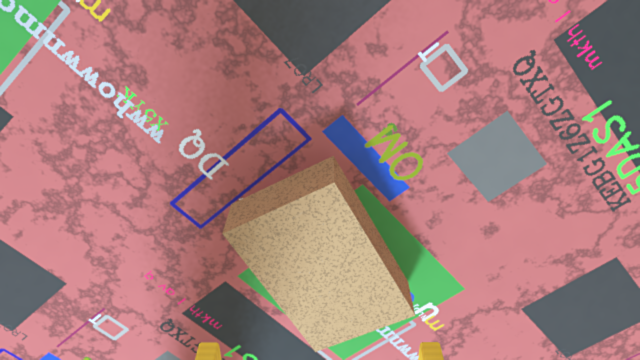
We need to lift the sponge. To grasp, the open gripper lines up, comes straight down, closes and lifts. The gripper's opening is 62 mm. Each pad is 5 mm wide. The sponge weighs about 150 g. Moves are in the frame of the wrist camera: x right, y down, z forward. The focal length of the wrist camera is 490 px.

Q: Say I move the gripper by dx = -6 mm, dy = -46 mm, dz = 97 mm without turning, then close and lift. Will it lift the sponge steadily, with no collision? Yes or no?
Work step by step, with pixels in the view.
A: Open fingertips: [247, 195] and [368, 194]
Their height above the table: 20 mm
Way in: clear.
The fingers overlap it by 8 mm from their tips.
They meet a corner or a slope.
That's too steep for friction to hold.
Answer: No
